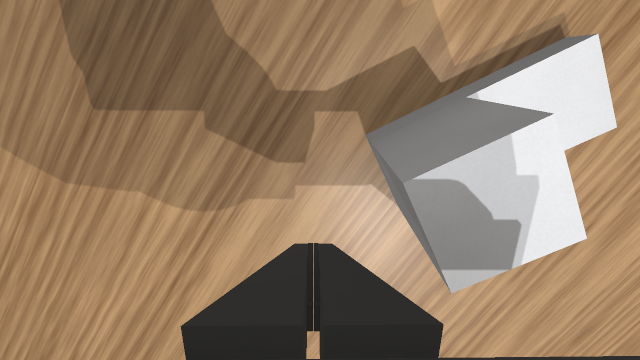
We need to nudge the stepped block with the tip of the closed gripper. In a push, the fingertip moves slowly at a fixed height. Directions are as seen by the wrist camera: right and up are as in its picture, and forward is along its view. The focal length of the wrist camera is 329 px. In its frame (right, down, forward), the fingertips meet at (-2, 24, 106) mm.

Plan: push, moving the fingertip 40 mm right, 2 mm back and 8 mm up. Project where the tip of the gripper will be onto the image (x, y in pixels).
(438, 229)

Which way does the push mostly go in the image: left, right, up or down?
right

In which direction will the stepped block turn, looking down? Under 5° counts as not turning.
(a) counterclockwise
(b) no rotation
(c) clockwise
a

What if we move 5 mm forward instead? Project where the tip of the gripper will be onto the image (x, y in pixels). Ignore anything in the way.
(313, 250)

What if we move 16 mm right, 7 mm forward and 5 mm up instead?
(360, 235)

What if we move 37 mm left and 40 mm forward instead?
(230, 233)

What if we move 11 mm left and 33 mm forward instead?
(288, 236)
